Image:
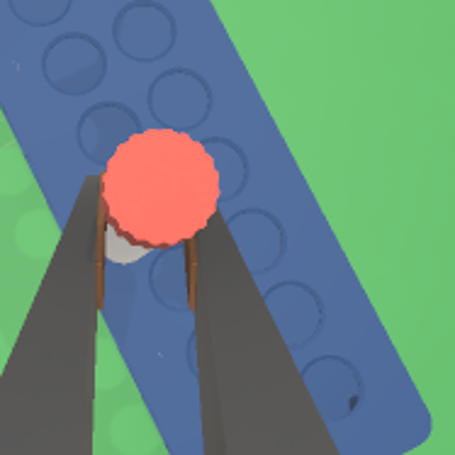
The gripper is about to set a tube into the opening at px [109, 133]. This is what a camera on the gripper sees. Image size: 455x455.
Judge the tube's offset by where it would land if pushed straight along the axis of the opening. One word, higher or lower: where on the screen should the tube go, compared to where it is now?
higher

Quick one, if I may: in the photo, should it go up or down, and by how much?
Up, 27 mm

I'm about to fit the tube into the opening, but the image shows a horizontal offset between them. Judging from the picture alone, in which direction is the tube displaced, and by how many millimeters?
Right, 3 mm.
